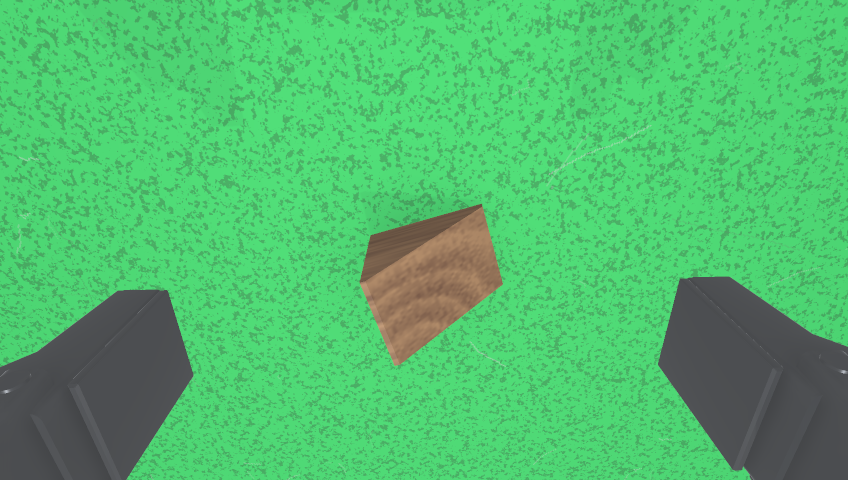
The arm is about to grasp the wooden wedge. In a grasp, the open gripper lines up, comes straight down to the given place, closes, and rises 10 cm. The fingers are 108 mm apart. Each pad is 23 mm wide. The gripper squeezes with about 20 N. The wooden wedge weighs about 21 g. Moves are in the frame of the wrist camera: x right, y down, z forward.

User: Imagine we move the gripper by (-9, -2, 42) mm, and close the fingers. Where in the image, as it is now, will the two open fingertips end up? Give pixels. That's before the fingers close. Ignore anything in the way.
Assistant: (224, 300) and (565, 292)

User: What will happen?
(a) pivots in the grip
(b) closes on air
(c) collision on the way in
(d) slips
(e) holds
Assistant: b

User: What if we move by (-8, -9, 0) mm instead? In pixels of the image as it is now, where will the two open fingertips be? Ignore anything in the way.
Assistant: (146, 293) and (631, 282)

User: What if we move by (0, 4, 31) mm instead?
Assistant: (239, 324) and (609, 315)

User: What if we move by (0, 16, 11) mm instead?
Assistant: (206, 389) and (642, 379)
